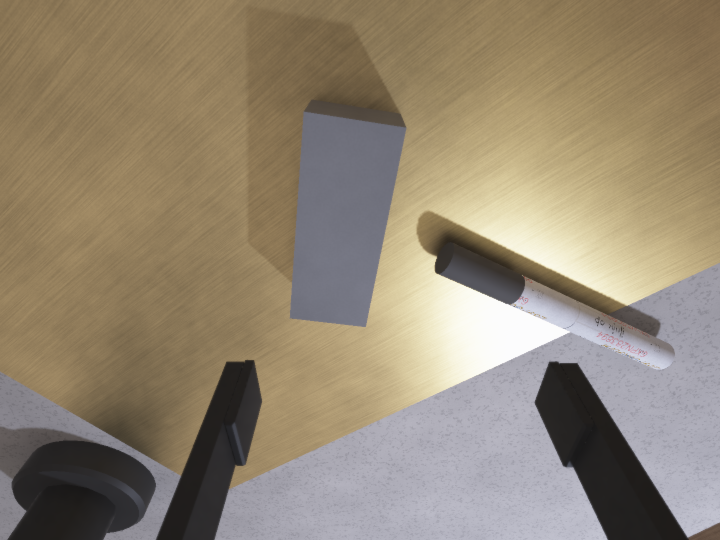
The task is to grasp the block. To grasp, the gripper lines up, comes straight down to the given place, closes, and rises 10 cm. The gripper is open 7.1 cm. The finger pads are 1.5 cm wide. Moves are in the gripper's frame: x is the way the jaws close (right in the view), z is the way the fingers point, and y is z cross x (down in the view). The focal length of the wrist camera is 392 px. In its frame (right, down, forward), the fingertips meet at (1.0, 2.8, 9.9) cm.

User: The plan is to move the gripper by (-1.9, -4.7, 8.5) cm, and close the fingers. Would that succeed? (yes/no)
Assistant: yes

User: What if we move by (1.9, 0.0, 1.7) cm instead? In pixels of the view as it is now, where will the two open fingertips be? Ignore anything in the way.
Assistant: (336, 334) and (581, 335)

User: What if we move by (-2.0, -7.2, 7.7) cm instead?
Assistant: (218, 37) and (440, 38)

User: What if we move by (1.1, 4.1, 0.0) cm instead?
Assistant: (311, 473) and (542, 474)

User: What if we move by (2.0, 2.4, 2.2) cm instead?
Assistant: (344, 380) and (557, 381)

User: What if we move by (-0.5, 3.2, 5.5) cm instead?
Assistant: (285, 331) and (457, 332)

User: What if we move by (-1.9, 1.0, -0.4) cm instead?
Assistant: (186, 419) and (461, 420)

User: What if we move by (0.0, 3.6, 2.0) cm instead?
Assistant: (285, 408) and (492, 409)
